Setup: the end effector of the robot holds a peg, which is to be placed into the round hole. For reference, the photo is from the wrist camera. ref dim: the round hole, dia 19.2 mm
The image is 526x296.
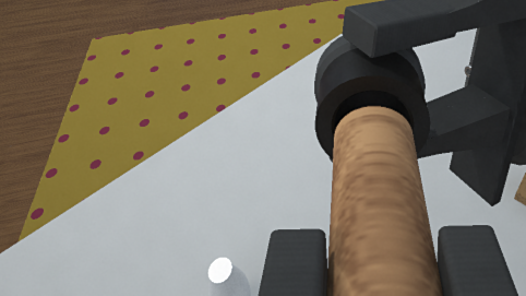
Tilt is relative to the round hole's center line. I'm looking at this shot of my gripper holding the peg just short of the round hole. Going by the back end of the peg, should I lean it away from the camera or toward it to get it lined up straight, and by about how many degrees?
Toward the camera, 3°
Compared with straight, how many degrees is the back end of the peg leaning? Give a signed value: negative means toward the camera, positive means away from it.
+3°
